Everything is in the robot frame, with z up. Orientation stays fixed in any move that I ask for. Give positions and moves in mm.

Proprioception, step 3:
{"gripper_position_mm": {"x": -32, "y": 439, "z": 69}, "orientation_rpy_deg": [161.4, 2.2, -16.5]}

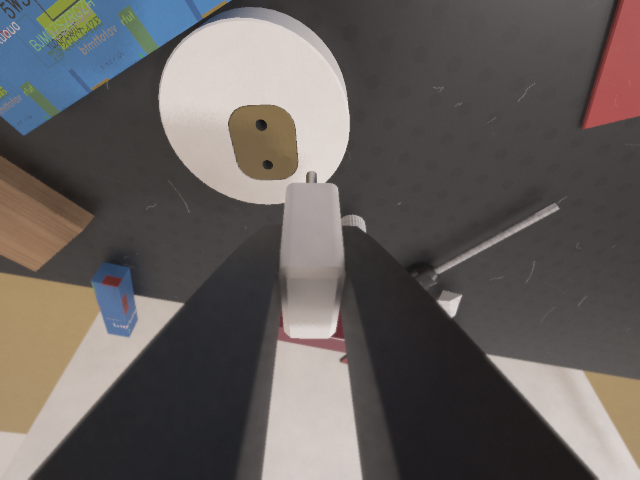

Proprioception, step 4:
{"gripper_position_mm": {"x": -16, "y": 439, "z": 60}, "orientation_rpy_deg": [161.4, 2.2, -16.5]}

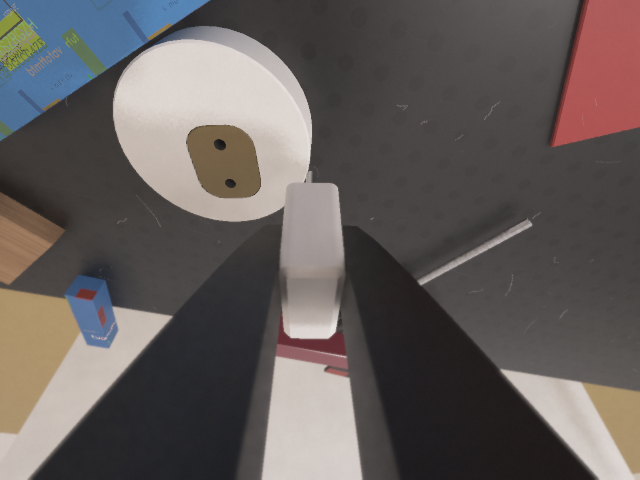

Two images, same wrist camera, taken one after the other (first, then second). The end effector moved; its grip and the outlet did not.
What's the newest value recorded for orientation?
[161.4, 2.2, -16.5]

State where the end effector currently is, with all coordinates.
{"x": -16, "y": 439, "z": 60}

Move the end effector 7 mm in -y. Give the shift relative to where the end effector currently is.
{"x": 0, "y": -7, "z": 0}

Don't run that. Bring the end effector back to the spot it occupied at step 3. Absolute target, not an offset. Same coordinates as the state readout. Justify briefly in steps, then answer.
Now at {"x": -16, "y": 439, "z": 60}
Move by {"x": -16, "y": 0, "z": 9}
x: -16 - 16 = -32
y: 439 + 0 = 439
z: 60 + 9 = 69
So: {"x": -32, "y": 439, "z": 69}
